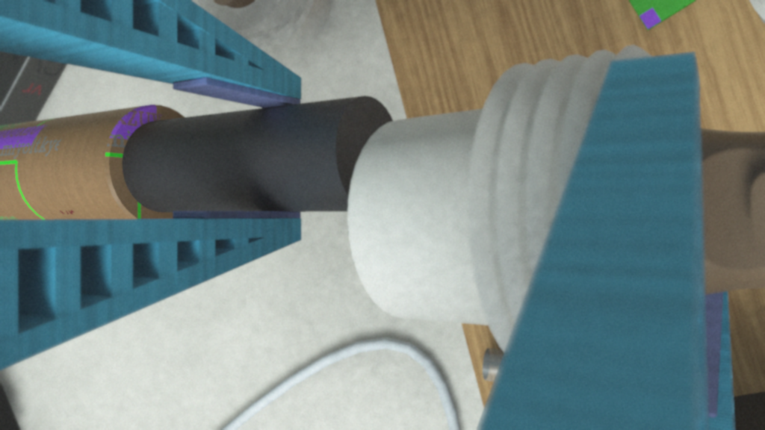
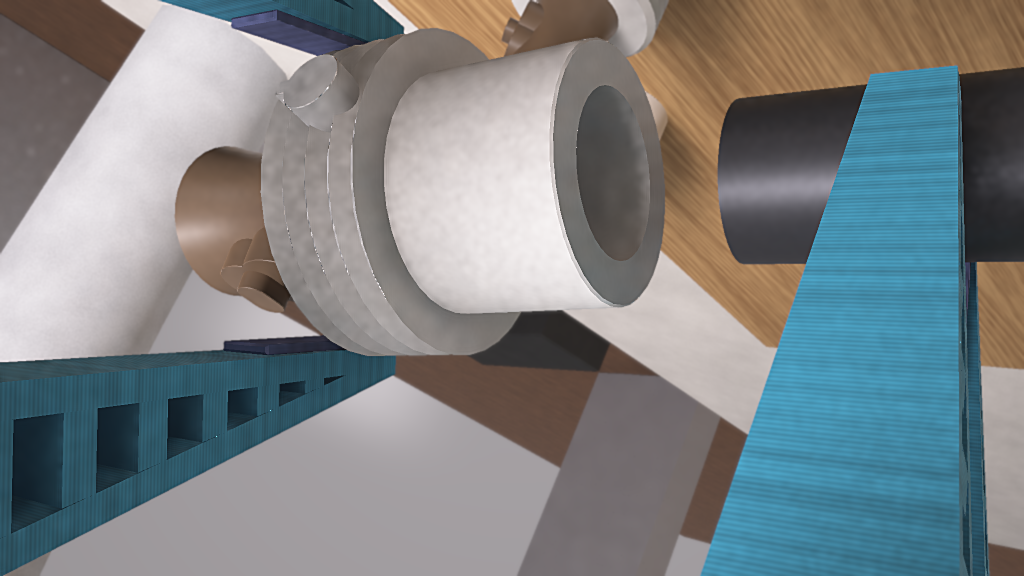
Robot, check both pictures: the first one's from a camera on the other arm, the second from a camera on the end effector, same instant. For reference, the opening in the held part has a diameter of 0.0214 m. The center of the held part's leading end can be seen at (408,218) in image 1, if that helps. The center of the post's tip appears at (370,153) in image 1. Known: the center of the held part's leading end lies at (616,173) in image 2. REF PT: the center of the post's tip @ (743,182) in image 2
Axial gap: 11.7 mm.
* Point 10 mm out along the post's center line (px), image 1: (417,151)
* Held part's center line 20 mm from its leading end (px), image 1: (521,215)
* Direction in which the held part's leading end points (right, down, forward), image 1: [-0.82, 0.02, 0.58]
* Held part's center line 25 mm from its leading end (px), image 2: (448,194)
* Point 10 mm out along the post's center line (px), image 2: (669,186)
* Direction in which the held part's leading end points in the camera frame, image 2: [0.86, -0.05, -0.51]
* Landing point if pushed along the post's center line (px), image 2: (709,167)
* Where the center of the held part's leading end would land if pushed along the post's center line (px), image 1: (350,218)
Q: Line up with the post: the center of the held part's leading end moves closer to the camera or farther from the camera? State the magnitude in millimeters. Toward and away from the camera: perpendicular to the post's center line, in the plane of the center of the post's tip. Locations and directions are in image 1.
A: 6.9 mm farther
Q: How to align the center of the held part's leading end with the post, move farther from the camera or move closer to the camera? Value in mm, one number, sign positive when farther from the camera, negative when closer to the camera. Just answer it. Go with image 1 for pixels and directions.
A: +6.9
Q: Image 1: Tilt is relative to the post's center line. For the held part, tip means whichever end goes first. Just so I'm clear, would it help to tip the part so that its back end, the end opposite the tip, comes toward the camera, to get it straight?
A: No
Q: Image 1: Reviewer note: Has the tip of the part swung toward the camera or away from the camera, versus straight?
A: The tip has swung 3° away from the camera.
